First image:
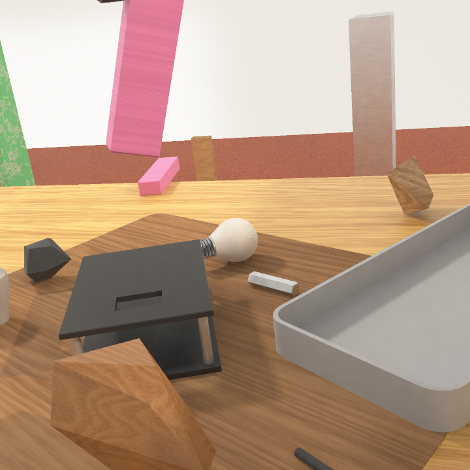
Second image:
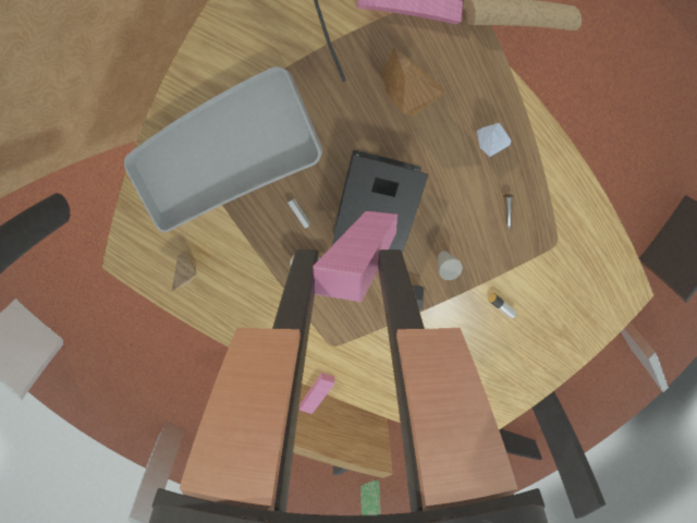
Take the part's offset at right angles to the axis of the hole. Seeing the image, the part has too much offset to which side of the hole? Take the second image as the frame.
The left

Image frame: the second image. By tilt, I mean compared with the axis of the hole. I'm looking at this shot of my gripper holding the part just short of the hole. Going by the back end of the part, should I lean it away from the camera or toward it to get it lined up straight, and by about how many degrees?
Away from the camera, 10°

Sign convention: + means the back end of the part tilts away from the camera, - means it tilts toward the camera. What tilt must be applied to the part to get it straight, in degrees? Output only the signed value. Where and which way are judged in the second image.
+10

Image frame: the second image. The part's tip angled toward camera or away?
away

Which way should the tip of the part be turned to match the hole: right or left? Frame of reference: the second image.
Left

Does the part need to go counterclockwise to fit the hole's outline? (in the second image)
No
